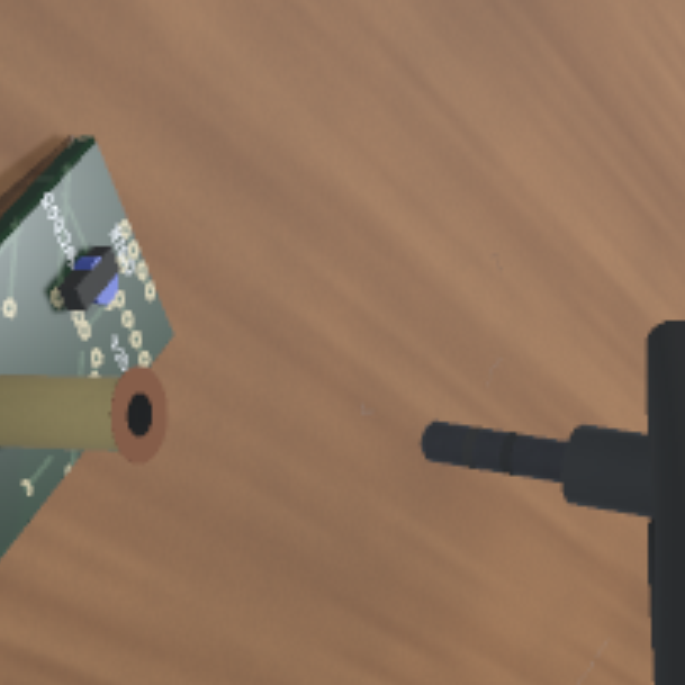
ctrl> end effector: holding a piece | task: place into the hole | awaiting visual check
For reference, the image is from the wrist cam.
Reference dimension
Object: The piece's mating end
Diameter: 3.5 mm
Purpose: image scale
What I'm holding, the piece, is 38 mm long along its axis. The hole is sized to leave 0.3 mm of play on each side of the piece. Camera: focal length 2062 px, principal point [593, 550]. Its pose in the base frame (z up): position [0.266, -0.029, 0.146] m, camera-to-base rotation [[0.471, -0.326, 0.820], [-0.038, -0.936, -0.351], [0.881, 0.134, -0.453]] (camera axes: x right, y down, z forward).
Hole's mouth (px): [139, 415]
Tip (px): [427, 440]
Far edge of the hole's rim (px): [152, 415]
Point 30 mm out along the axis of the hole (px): [434, 424]
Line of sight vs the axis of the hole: 55.9°
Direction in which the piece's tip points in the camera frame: [-0.91, -0.16, 0.38]
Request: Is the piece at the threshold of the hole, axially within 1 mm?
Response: No
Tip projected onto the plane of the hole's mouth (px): [117, 429]
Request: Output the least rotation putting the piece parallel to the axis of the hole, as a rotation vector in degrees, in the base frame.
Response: [-6, 3, 1]
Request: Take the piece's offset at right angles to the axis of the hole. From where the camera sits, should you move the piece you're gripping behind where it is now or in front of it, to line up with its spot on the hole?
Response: Behind
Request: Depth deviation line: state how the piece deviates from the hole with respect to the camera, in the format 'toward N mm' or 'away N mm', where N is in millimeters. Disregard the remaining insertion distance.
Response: toward 3 mm
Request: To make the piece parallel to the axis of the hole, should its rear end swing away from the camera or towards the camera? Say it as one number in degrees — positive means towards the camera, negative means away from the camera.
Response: -1.2
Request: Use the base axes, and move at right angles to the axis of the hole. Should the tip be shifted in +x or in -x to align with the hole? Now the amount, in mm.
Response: +x, 4 mm
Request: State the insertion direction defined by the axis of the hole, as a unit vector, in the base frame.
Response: [-0.12, -0.05, -0.99]
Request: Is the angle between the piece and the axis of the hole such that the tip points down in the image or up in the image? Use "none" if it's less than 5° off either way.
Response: Up
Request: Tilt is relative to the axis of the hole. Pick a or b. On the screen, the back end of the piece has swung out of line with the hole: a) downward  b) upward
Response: a
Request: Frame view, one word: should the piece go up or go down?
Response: up
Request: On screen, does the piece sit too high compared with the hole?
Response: No
